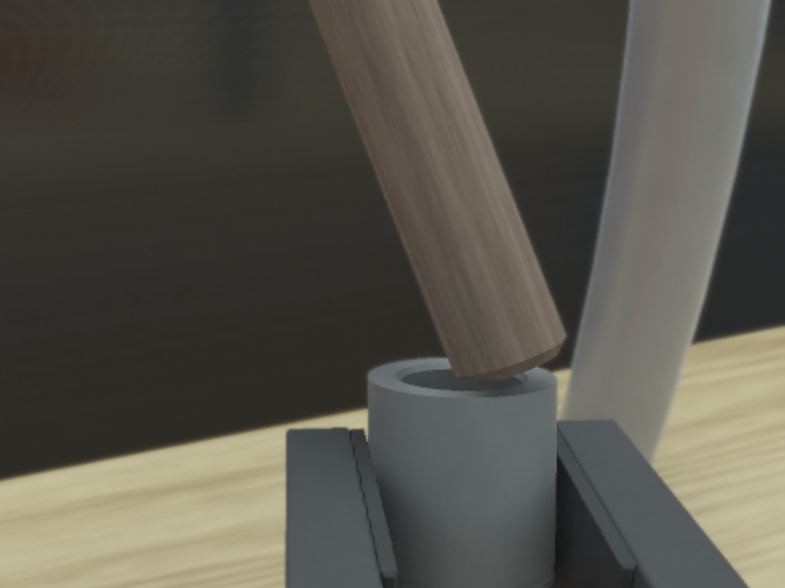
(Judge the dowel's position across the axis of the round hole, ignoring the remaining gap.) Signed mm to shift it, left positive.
5.8 mm
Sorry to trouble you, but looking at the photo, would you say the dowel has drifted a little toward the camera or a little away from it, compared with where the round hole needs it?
toward
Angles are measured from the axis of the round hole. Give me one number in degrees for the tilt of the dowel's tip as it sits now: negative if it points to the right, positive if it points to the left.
-20.8°
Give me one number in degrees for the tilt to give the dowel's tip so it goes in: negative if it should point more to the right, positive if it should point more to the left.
+20.8°
